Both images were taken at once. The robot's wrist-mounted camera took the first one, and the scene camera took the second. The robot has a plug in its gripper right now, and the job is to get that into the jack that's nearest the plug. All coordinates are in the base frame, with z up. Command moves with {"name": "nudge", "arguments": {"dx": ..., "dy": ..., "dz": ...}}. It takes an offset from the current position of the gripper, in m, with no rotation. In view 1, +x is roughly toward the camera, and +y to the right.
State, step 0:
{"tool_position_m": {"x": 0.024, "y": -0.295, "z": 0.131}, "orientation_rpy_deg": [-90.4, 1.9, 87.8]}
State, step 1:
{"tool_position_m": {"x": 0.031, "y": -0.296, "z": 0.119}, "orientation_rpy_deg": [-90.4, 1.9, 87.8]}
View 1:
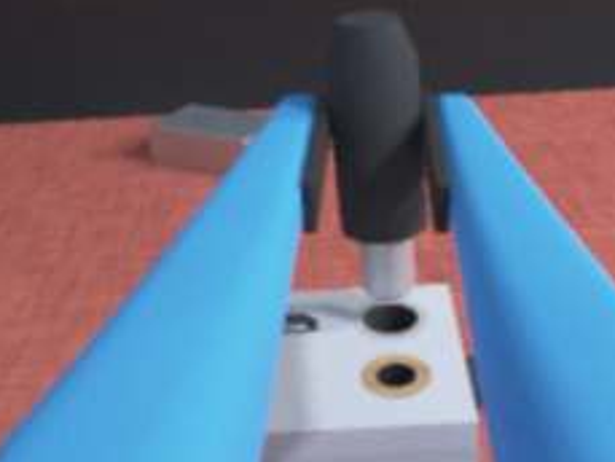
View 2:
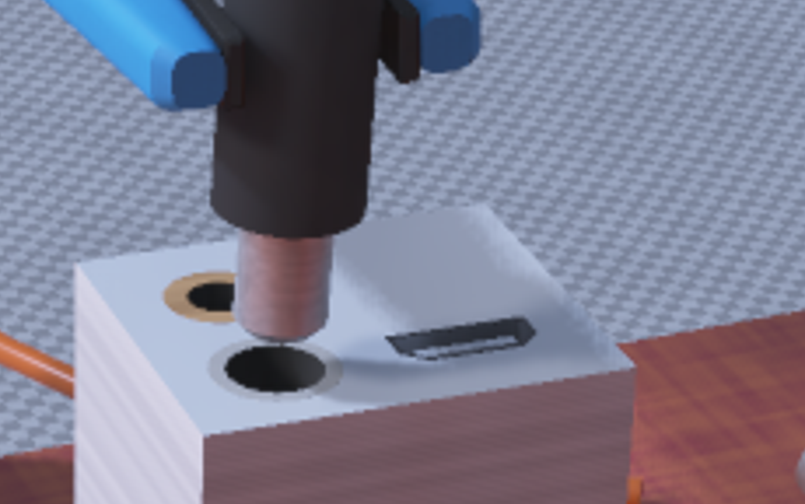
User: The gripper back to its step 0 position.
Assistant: {"name": "nudge", "arguments": {"dx": -0.007, "dy": 0.001, "dz": 0.012}}
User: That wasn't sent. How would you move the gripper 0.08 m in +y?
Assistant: {"name": "nudge", "arguments": {"dx": 0.000, "dy": 0.080, "dz": 0.000}}
